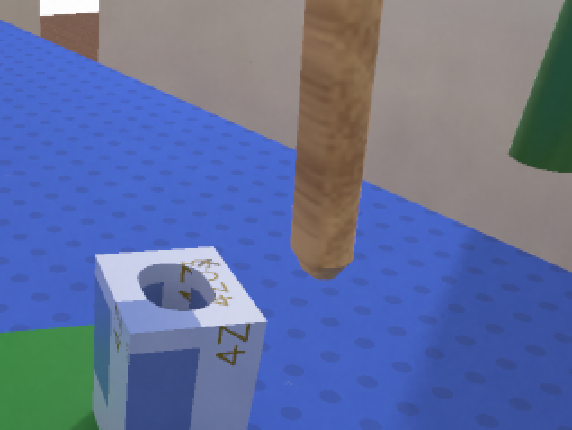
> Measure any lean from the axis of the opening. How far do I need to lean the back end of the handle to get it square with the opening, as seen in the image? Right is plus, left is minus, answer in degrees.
7°
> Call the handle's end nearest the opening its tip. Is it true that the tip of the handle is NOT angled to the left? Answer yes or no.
yes
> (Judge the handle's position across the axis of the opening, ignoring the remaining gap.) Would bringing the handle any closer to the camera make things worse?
Yes
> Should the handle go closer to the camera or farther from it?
Farther
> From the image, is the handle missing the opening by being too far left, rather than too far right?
No
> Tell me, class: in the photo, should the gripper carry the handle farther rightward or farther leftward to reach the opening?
It should carry it farther leftward.
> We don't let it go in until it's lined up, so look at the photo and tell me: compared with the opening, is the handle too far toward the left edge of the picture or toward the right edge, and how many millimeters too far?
Toward the right edge, 28.9 mm
